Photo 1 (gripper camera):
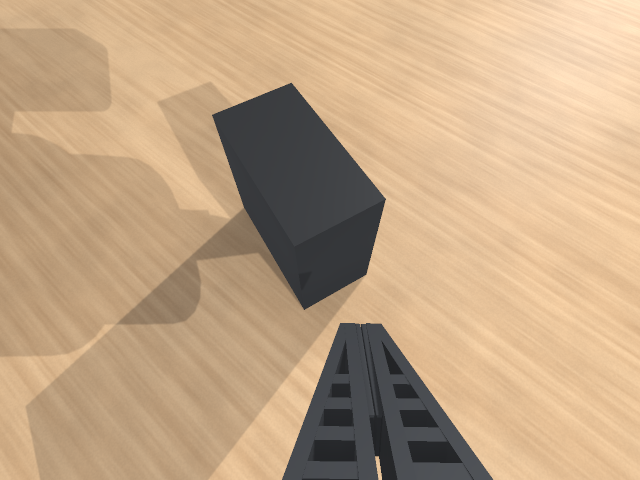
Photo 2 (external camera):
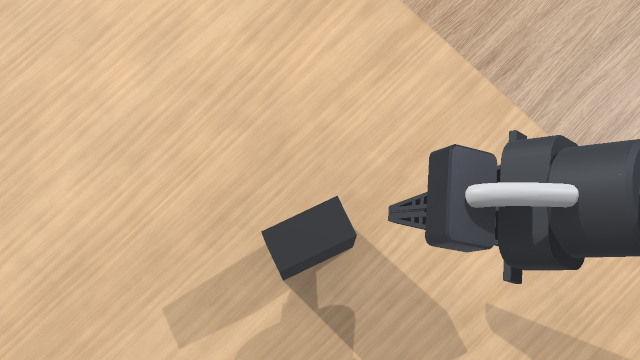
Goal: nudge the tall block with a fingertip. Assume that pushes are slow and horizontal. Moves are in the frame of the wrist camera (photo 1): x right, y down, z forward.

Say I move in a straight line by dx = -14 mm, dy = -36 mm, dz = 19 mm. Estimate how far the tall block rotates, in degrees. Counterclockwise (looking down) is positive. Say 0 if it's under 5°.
0

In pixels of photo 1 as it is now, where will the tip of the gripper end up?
[312, 215]

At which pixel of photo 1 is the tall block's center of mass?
[298, 204]
